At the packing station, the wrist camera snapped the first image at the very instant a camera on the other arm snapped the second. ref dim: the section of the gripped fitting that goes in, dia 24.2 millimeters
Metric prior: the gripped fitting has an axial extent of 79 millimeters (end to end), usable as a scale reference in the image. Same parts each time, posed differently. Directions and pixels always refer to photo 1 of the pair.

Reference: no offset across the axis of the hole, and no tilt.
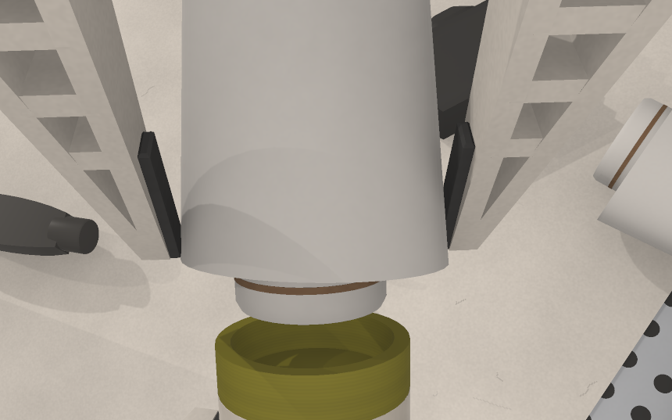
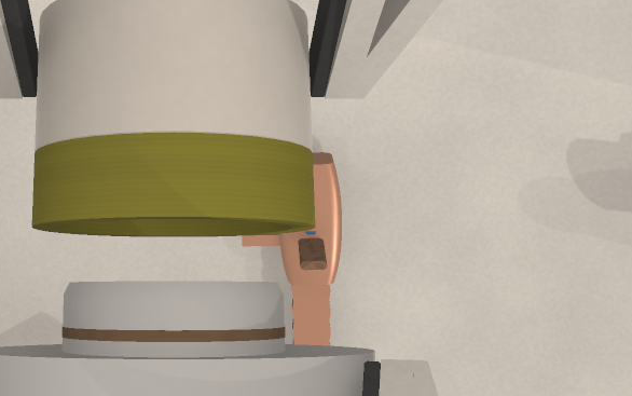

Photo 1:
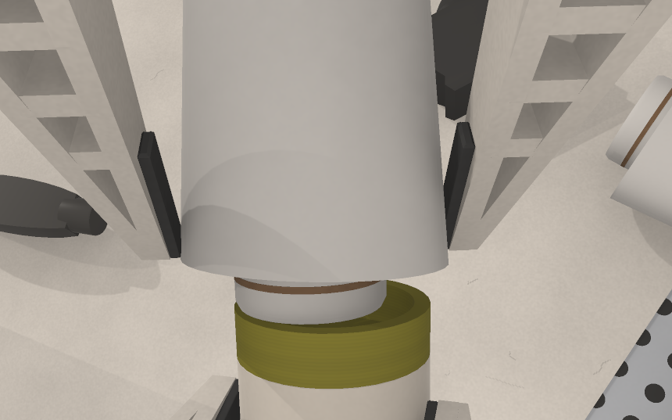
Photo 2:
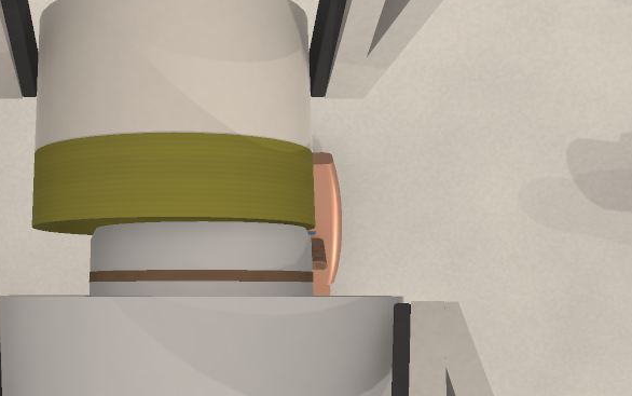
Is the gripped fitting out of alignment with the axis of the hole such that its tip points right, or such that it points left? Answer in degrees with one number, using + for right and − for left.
-0.1
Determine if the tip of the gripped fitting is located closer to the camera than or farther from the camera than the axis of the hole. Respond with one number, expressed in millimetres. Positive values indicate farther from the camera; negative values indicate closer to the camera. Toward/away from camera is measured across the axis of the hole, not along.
-0.7
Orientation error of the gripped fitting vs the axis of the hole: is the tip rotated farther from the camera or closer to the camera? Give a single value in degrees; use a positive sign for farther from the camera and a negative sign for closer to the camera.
-0.2
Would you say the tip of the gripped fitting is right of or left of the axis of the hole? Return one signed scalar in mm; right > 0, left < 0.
-3.4

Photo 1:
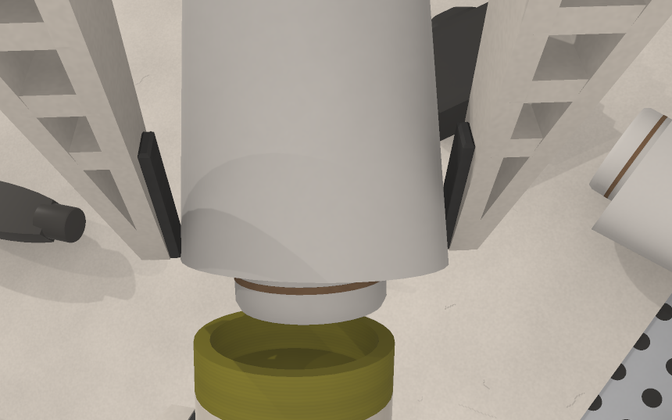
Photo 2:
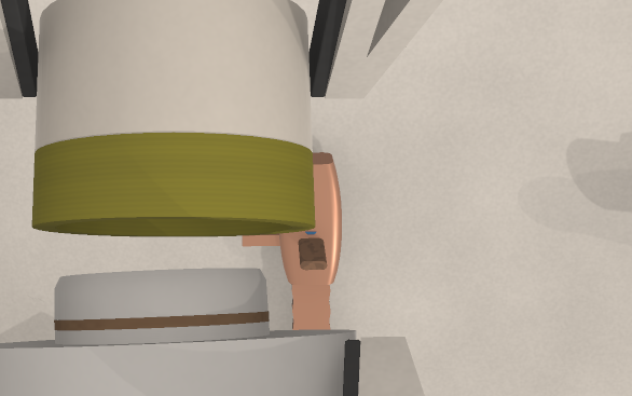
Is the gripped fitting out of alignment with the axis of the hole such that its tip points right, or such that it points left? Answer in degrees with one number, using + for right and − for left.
2.4
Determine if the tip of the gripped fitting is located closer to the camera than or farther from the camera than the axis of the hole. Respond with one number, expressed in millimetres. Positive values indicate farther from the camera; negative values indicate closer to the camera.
2.9
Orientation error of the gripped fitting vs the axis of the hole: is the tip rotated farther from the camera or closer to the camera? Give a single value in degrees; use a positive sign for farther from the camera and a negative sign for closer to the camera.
-0.1
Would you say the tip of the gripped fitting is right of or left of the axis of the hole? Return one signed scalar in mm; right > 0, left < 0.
2.6

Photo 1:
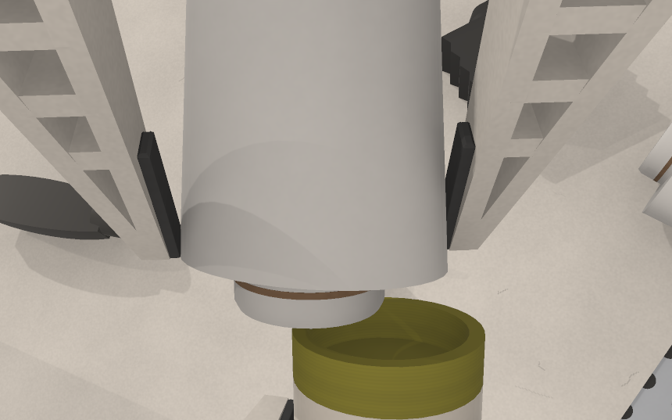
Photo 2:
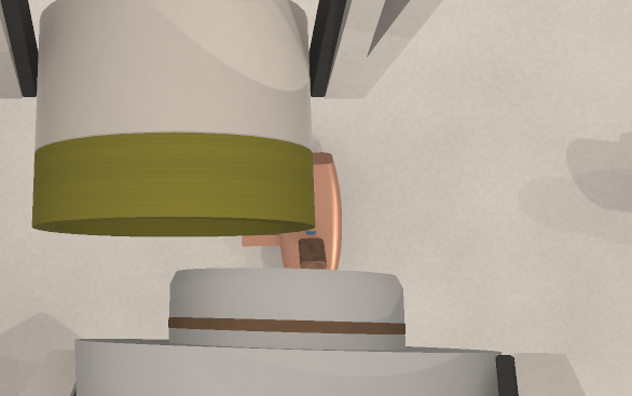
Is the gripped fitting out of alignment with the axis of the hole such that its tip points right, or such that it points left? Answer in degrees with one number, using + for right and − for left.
-1.1
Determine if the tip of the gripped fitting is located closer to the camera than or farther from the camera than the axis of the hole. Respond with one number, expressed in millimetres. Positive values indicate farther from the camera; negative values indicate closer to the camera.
-1.8
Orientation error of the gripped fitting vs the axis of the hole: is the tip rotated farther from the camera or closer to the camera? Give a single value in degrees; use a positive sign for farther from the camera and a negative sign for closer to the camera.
1.9
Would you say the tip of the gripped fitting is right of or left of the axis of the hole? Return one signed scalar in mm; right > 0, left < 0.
-12.7
